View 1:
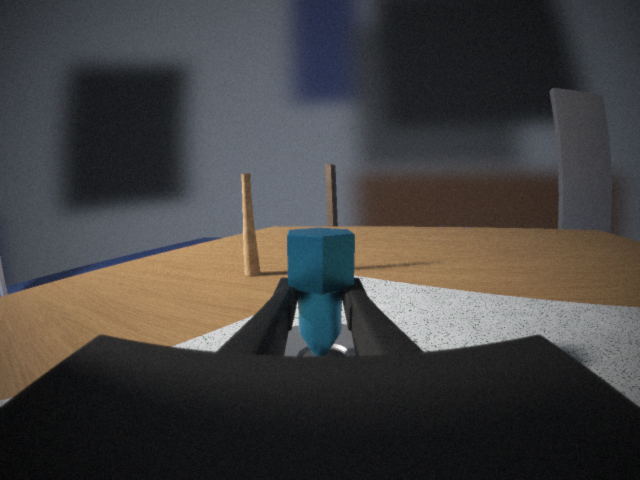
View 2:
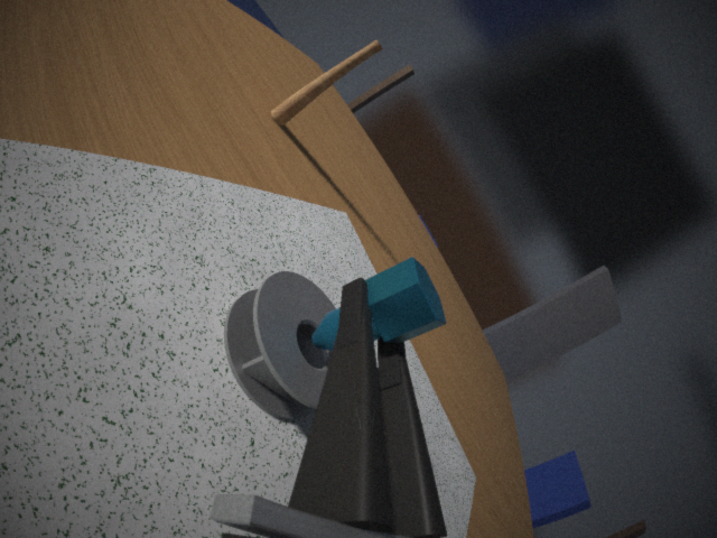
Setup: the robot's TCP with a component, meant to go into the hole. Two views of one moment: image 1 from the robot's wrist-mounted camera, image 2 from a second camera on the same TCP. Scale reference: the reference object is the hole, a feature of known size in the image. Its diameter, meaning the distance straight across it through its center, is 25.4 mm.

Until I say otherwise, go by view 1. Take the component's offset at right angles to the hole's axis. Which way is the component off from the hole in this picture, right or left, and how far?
Left, 1.7 mm

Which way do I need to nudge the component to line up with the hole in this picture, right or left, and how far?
Right, 1.7 mm

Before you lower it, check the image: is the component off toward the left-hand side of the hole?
Yes

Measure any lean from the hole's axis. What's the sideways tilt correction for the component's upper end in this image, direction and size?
Left, 2°
